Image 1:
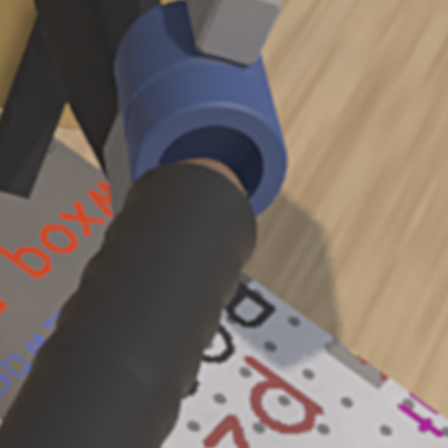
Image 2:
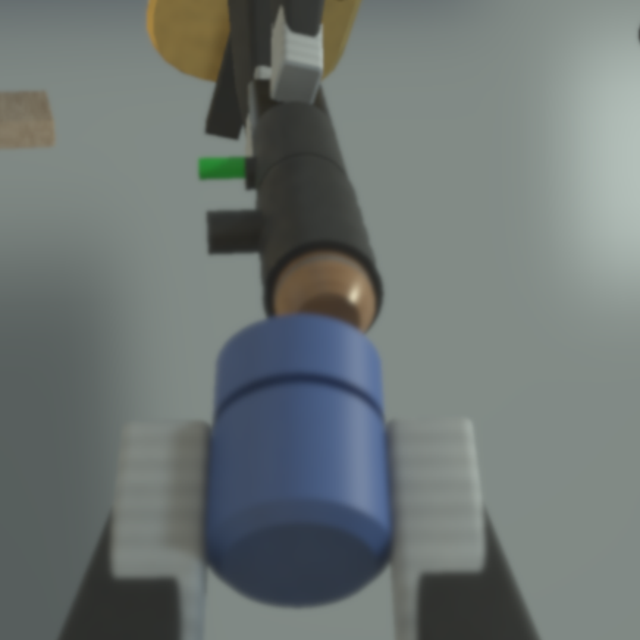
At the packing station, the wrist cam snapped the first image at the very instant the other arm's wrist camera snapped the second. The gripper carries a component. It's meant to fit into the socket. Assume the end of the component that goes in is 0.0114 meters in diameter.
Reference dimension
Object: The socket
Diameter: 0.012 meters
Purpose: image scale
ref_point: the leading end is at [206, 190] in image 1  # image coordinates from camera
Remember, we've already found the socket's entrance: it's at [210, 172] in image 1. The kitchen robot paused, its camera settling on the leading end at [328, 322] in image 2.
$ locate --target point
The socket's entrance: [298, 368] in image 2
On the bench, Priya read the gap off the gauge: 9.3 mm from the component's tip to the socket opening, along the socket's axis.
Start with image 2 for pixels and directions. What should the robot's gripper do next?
Tilt the component's tail end 4° right and 21° toward the camera, pivoting on its leading end. Move the component 3.3 mm left and 3.0 mm toward the camera. Then push it straight in.
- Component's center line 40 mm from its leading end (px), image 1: [92, 414]
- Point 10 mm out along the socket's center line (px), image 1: [221, 226]
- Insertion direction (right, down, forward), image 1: [-0.06, -0.70, 0.71]
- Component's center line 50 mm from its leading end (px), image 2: [300, 176]
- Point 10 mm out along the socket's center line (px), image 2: [298, 299]
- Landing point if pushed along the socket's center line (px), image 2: [329, 386]
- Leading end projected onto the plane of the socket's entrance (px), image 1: [196, 140]
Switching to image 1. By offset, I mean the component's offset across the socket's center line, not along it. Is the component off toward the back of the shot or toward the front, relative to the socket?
Toward the front
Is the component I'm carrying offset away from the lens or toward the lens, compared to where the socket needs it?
It's offset toward the lens.
